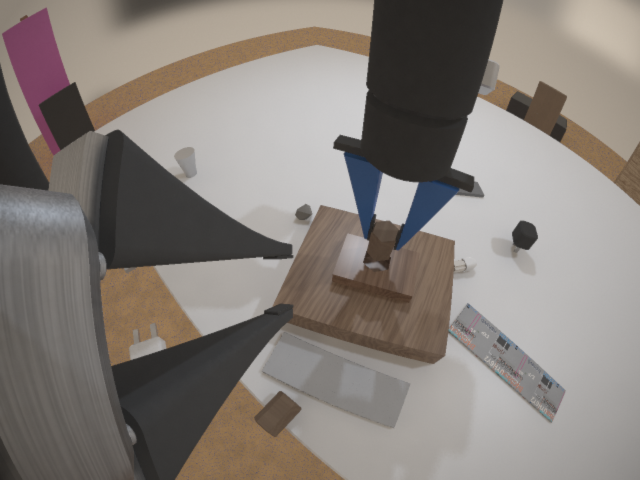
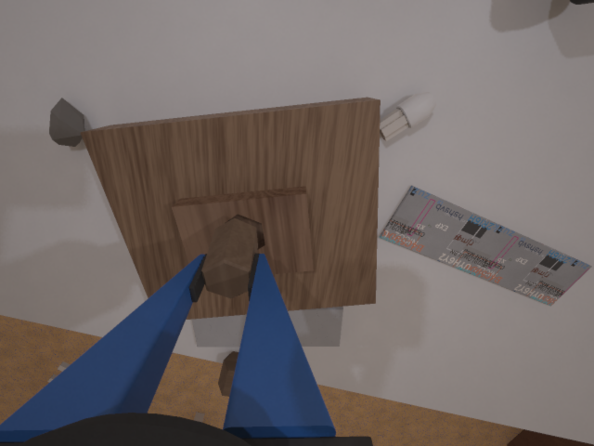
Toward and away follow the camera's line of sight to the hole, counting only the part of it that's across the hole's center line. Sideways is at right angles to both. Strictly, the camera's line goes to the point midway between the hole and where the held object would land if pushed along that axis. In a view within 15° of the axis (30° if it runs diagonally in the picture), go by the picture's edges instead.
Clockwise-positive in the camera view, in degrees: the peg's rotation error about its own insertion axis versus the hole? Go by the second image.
5°

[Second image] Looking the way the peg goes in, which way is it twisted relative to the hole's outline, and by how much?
Clockwise, 5°

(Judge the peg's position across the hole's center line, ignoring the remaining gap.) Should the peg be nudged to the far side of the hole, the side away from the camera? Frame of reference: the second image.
Yes

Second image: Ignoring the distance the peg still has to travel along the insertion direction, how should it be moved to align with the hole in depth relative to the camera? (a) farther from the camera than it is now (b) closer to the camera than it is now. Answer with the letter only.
a

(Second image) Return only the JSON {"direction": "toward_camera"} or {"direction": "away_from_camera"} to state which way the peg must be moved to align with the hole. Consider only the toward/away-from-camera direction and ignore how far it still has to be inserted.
{"direction": "away_from_camera"}

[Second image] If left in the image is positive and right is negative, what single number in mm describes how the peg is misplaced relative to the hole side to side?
+2 mm

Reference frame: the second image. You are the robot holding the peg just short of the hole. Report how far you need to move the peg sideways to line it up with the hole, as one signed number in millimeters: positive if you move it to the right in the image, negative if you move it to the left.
+2 mm

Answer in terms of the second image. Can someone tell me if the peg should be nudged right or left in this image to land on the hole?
It should be nudged right.

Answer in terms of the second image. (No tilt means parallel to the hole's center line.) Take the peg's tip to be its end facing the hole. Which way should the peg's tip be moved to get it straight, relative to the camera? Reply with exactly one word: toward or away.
away

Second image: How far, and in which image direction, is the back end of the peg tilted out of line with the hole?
4° to the right

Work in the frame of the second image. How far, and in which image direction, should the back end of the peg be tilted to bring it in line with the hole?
4° to the left
